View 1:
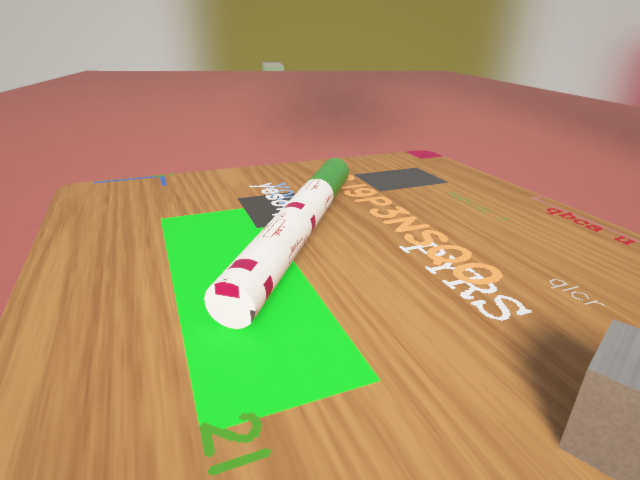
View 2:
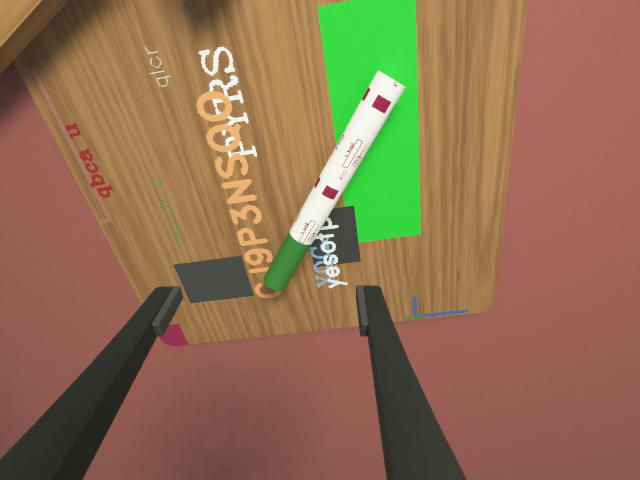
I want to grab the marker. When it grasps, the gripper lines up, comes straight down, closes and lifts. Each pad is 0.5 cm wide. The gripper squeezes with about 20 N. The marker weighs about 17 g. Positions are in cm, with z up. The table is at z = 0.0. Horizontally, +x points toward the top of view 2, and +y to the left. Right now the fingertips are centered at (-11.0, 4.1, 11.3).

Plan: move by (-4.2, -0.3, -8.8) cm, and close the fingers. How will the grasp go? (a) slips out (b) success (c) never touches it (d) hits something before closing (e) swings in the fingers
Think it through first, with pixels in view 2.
Open fingertips: (253, 253) and (345, 252)
Their height above the table: 2.5 cm
Way in: clear.
Between the pads: nothing. They close 0.9 cm short of it.
Answer: c
